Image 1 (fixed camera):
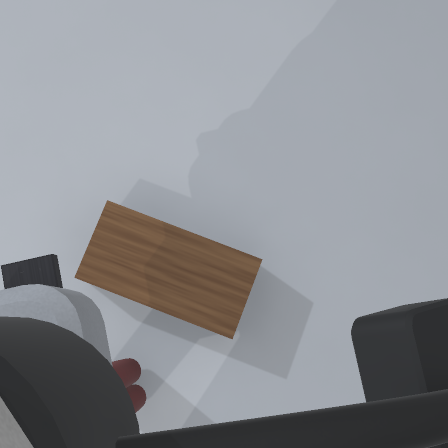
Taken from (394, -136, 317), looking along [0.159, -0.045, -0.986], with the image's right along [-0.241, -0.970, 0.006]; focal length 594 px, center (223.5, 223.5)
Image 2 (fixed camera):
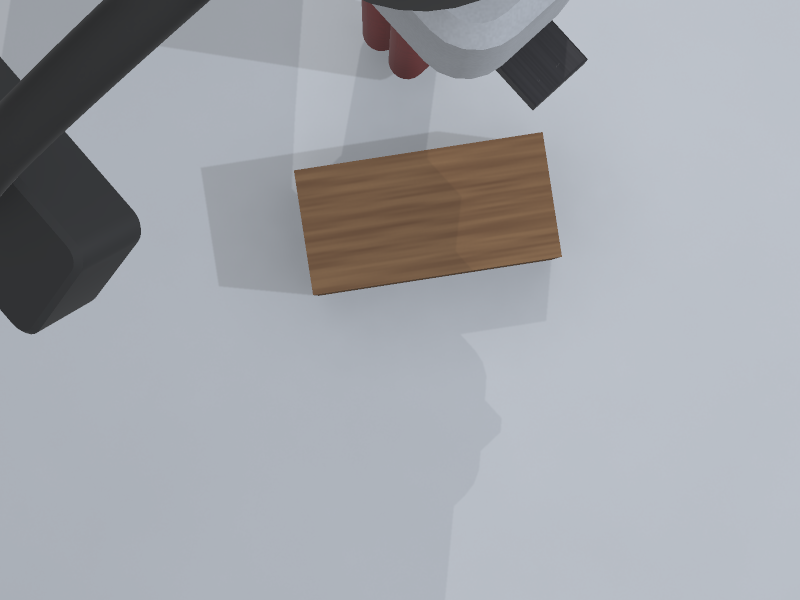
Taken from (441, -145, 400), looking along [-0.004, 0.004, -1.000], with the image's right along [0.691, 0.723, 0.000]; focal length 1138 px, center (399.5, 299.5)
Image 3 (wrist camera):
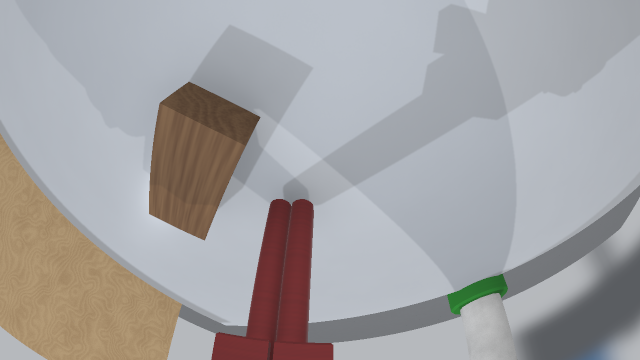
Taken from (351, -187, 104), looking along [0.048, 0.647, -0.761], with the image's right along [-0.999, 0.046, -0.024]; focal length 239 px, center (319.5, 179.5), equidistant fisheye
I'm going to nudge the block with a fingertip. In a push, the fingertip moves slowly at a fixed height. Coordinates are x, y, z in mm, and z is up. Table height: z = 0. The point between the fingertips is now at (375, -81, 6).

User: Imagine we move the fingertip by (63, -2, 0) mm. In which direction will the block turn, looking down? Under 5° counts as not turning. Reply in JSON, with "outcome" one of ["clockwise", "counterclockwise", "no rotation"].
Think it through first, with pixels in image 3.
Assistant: The push goes from (292, 207) to (200, 204).
In image 3, it goes mostly left.
The center of mass is at (193, 171). Projected to the push's height, it's at (198, 163).
The push's line passes below the center of mass.
Pushing left, below the center of mass, turns it clockwise.
Answer: {"outcome": "clockwise"}
